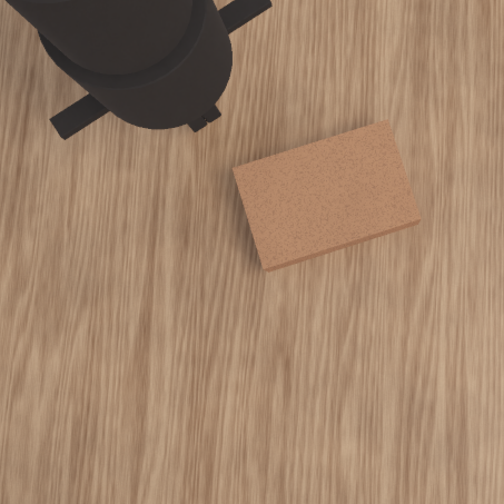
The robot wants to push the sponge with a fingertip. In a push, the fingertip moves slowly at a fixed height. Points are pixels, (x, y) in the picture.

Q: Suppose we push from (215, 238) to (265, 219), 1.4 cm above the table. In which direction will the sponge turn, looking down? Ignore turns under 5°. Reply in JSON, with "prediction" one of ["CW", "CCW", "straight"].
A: {"prediction": "straight"}
